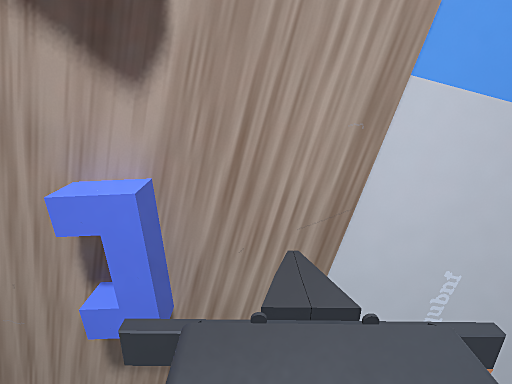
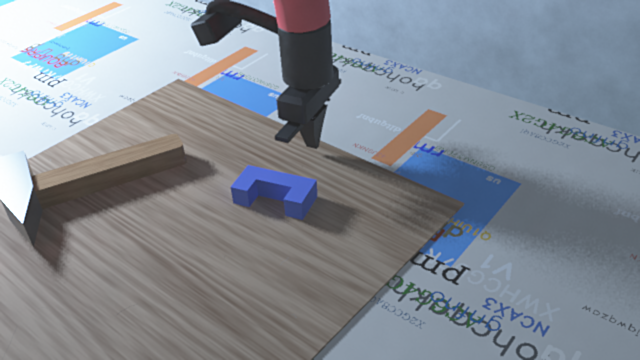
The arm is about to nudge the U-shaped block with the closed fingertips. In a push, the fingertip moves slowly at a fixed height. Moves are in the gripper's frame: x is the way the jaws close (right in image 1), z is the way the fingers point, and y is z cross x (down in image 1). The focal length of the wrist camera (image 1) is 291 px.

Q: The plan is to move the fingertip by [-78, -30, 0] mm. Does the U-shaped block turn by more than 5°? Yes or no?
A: Yes

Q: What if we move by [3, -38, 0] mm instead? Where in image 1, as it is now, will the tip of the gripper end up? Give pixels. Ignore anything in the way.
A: [303, 186]
